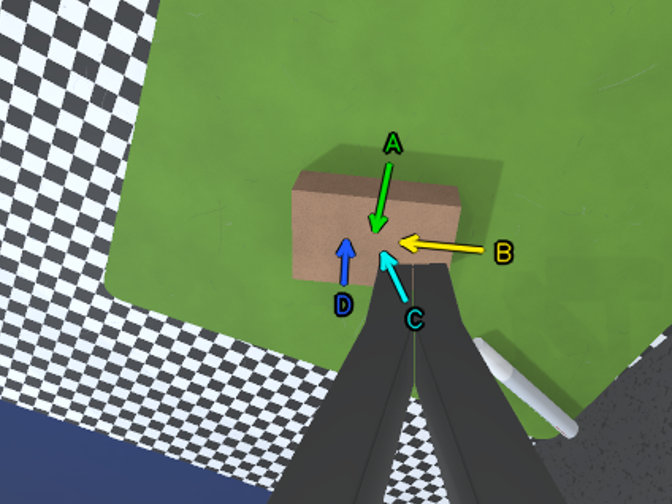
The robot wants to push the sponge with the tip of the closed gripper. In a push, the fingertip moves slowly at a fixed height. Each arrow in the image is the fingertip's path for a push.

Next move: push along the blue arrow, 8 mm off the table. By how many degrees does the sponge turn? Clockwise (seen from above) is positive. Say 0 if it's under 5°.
13

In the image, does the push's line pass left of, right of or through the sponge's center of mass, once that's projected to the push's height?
Left of it

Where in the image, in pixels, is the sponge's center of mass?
(374, 232)

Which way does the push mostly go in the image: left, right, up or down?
up

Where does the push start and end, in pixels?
From (343, 283) to (346, 242)
